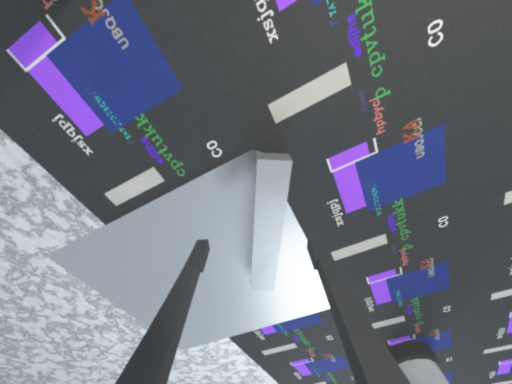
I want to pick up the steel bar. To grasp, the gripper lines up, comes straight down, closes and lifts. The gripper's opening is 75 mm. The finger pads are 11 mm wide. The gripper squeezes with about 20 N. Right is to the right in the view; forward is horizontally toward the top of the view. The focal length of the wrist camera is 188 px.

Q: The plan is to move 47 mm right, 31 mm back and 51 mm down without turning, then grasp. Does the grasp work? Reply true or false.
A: false

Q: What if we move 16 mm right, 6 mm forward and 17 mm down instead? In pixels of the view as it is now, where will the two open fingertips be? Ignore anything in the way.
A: (231, 223) and (321, 221)

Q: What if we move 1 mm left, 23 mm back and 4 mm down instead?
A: (212, 261) and (301, 259)
